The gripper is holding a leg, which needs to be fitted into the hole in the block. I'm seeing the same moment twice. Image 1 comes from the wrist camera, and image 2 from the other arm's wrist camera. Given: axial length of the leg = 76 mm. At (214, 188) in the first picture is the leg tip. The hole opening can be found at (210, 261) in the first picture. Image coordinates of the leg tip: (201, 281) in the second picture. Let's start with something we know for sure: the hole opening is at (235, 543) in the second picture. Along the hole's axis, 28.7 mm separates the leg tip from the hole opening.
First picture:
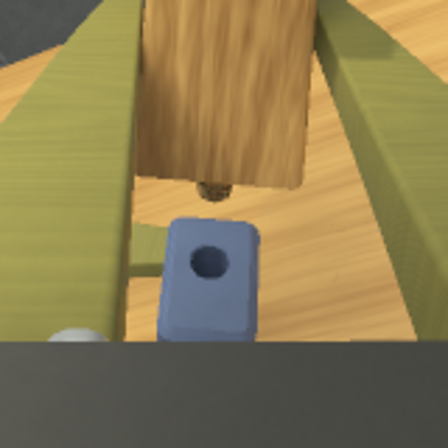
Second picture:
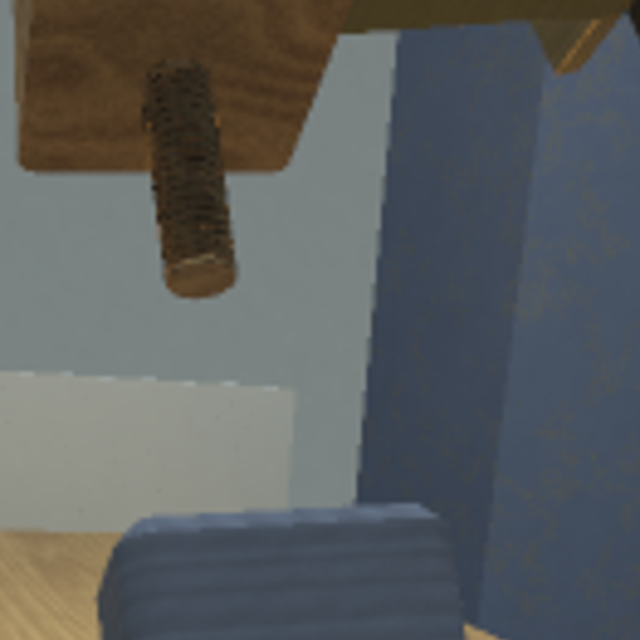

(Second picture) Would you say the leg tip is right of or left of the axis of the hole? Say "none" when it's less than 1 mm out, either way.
none
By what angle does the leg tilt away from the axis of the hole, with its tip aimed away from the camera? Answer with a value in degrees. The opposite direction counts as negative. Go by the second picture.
-0.1
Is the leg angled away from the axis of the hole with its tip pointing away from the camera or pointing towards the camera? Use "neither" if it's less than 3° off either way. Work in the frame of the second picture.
neither
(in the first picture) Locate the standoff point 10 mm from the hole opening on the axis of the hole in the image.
(212, 237)
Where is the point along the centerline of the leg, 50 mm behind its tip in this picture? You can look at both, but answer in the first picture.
(229, 13)
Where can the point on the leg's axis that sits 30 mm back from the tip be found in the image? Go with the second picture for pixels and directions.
(167, 21)
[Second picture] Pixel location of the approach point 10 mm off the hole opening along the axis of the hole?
(223, 451)
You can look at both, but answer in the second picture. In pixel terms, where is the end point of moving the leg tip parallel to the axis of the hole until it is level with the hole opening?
(237, 541)
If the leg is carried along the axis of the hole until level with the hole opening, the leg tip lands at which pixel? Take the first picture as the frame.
(208, 261)
